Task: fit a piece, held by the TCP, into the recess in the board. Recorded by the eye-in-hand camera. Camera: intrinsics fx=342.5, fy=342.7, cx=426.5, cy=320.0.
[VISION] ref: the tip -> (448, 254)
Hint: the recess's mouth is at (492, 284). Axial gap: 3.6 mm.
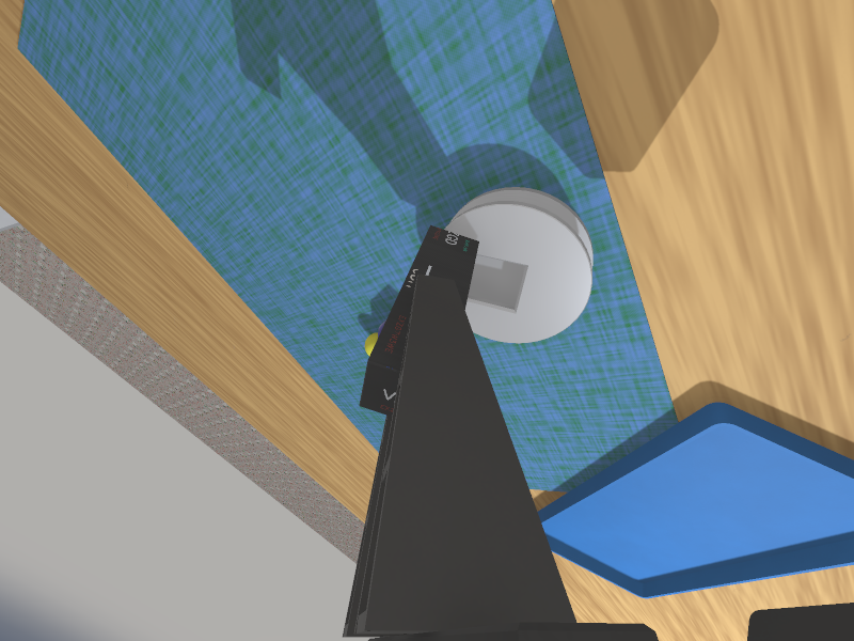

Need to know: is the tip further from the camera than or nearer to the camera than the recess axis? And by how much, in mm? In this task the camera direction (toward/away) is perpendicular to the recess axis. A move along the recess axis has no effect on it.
Nearer, 5 mm
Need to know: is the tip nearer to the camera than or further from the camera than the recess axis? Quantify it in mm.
Nearer, 5 mm
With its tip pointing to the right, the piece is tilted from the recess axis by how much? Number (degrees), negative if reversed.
-9
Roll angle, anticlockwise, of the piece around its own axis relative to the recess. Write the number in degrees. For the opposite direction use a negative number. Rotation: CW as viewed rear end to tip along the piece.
-12
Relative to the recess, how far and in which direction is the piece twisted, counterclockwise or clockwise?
It's twisted 12° clockwise.
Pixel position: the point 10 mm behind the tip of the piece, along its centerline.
(444, 264)
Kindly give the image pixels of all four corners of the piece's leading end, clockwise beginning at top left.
(431, 225), (478, 241), (463, 279), (420, 265)
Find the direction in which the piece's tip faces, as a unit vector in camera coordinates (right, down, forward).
[0.21, -0.64, 0.74]
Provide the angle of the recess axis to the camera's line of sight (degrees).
35°
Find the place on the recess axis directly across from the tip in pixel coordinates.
(491, 287)
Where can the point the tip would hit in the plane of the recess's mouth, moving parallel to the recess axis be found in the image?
(450, 250)
